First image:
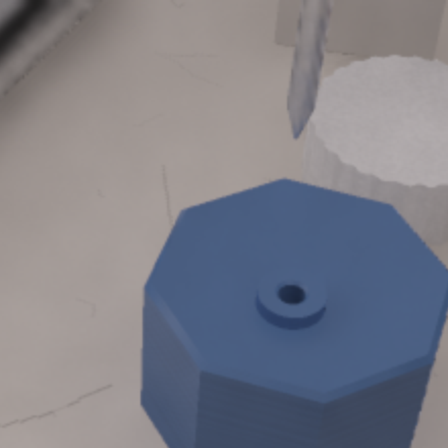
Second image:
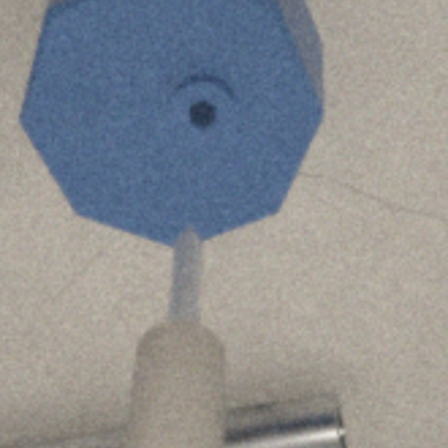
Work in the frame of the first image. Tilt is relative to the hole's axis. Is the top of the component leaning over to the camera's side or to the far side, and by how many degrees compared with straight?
To the camera's side, 4 degrees.
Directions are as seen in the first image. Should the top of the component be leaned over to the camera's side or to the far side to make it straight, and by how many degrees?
To the far side, 4 degrees.
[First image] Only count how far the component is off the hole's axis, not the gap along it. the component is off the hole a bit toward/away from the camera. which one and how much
away, 1.4 mm
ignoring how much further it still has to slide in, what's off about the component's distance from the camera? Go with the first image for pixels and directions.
it's too far
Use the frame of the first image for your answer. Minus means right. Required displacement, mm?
-2.1 mm
